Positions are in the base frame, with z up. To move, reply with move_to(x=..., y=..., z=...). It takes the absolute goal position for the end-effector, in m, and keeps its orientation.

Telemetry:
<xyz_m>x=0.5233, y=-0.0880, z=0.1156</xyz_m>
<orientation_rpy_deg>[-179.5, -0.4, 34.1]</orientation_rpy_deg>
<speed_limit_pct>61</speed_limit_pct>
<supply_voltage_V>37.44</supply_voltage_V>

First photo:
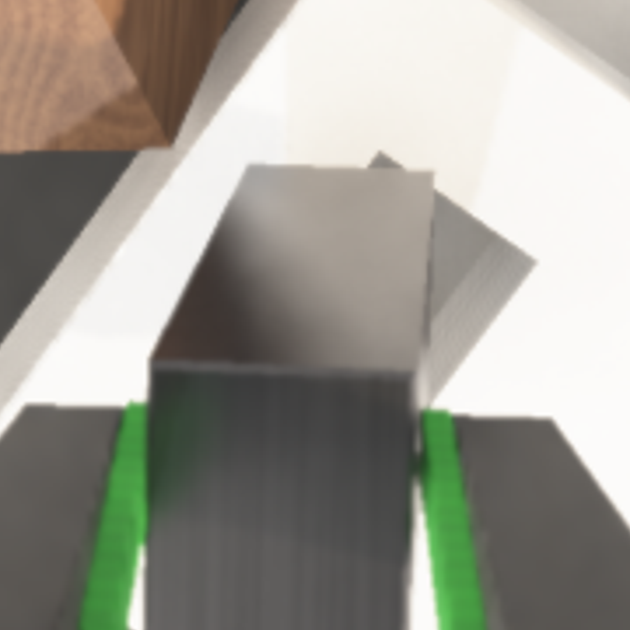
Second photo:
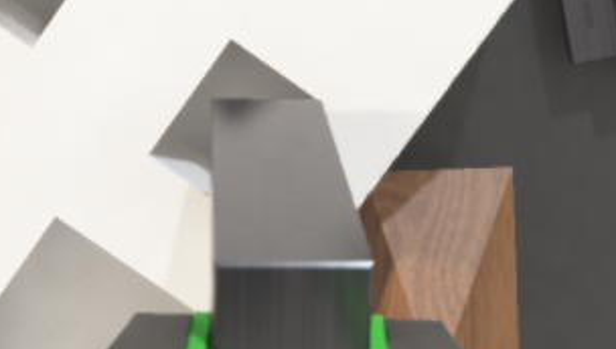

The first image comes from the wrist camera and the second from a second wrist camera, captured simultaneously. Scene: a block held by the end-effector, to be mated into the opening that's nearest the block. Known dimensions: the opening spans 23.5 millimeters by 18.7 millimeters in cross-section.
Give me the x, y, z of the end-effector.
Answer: x=0.5233, y=-0.0880, z=0.1156

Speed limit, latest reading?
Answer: 61%

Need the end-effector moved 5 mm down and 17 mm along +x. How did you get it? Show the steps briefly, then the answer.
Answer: Now at x=0.5233, y=-0.0880, z=0.1156
Move by x=0.0170, y=0.0000, z=-0.0050
x: 0.5233 + 0.0170 = 0.5403
y: -0.0880 + 0.0000 = -0.0880
z: 0.1156 - 0.0050 = 0.1106
So: move_to(x=0.5403, y=-0.0880, z=0.1106)
